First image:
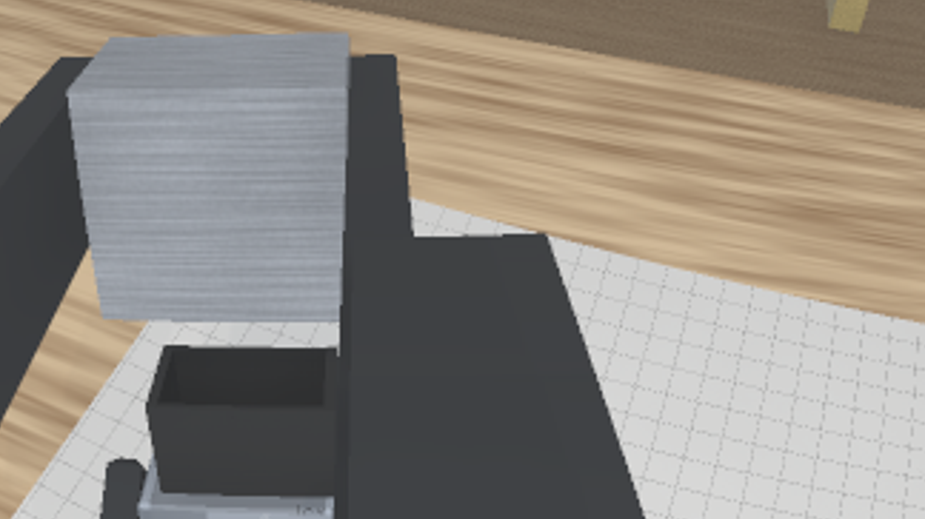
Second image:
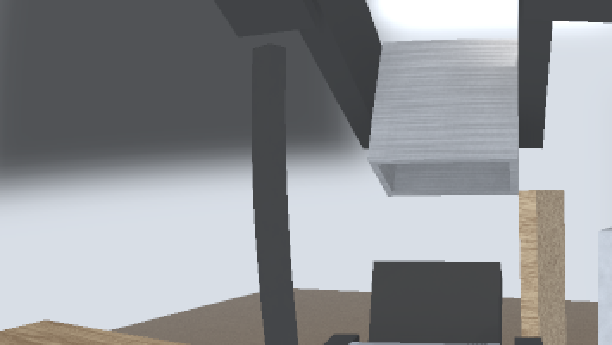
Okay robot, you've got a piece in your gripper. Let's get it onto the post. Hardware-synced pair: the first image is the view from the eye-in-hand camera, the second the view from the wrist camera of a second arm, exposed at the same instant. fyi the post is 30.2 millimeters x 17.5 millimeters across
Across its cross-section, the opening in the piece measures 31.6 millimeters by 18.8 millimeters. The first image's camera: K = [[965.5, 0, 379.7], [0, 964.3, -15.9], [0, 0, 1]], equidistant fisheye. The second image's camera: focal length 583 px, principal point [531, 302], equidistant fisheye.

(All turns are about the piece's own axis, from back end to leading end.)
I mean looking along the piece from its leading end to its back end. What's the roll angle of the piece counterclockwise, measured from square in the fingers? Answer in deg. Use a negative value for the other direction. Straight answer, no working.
0
